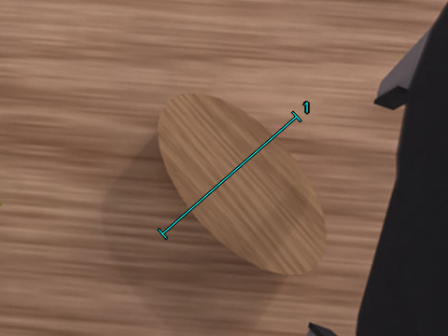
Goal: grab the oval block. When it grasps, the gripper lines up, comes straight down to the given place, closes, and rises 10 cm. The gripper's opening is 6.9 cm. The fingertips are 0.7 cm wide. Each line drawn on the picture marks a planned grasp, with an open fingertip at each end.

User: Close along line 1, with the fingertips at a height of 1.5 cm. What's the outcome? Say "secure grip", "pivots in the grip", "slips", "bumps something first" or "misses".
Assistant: secure grip
